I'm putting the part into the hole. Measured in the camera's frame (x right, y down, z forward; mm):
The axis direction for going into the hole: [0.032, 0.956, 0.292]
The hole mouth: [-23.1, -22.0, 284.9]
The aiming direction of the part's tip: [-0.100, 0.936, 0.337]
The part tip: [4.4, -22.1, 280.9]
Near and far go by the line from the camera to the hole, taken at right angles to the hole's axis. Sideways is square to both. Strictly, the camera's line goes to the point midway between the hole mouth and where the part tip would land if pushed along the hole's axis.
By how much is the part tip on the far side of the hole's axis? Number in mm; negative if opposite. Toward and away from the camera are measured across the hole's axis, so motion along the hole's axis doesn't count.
-4.9
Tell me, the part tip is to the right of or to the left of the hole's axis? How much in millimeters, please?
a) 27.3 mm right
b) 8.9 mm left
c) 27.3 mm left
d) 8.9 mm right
a
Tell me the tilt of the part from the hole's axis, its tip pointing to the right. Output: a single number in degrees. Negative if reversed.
-7.4
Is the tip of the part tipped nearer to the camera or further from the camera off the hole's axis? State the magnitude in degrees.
3.1 deg further
